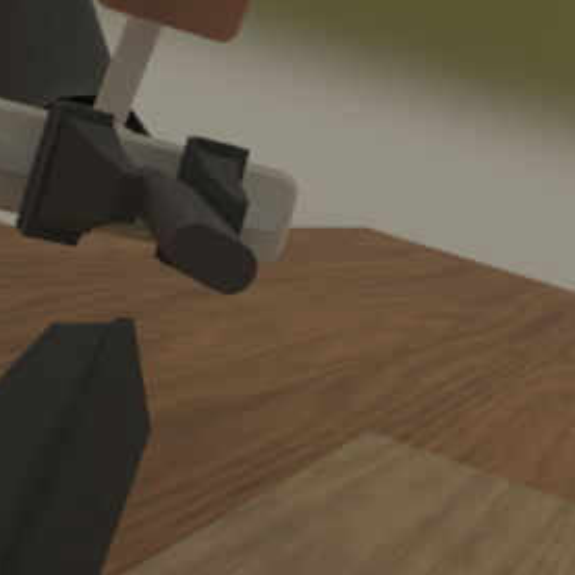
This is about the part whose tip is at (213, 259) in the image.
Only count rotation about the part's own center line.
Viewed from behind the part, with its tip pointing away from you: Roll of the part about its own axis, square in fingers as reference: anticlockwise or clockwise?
anticlockwise
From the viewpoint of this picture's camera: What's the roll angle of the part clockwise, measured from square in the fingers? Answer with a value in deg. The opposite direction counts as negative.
15.3
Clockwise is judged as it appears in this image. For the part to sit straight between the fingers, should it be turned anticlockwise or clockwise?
anticlockwise
